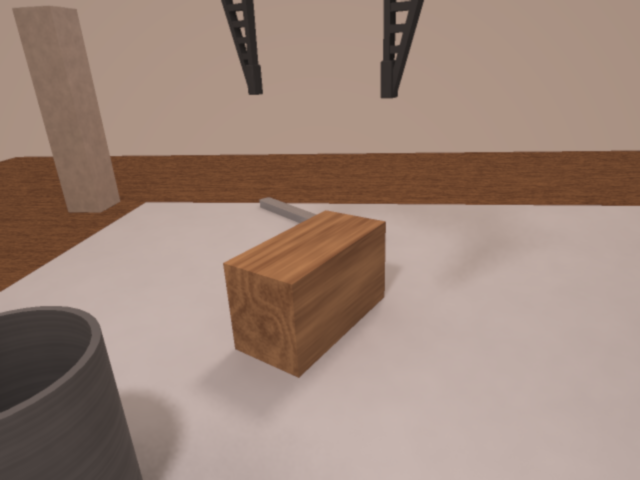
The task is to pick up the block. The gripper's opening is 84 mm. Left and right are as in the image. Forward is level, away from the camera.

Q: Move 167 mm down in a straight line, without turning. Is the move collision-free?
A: No
